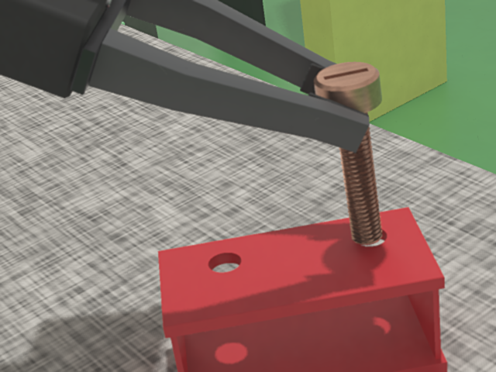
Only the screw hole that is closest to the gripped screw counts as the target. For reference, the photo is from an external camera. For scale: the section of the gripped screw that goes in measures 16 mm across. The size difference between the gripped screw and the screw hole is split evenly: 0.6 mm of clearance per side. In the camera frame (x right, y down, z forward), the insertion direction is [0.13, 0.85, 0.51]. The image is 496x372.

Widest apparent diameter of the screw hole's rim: 34 px
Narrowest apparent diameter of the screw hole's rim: 19 px
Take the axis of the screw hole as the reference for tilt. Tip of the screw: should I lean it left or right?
Left.
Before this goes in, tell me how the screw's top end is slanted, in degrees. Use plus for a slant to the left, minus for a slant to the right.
+2°
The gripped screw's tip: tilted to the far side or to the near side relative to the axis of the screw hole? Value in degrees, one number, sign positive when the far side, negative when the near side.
-1
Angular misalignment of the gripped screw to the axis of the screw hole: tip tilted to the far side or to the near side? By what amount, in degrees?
Near side, 1 degree
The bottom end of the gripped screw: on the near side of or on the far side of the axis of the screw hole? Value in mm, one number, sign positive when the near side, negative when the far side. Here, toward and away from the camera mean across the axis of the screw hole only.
3.7
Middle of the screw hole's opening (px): [370, 236]
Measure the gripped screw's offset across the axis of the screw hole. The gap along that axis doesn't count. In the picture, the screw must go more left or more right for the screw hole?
More right
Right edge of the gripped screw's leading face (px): [381, 235]
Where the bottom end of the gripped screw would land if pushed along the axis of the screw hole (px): [367, 240]
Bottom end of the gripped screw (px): [367, 237]
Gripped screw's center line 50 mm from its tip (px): [356, 151]
